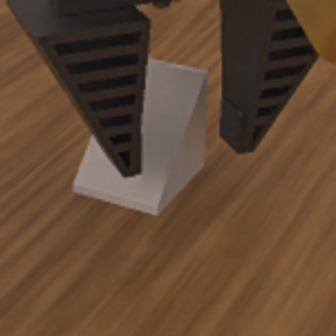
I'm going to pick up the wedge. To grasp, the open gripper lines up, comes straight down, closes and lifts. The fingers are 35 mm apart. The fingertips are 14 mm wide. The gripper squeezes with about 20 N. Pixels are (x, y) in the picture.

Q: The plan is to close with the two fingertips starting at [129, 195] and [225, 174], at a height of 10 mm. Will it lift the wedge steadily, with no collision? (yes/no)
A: no
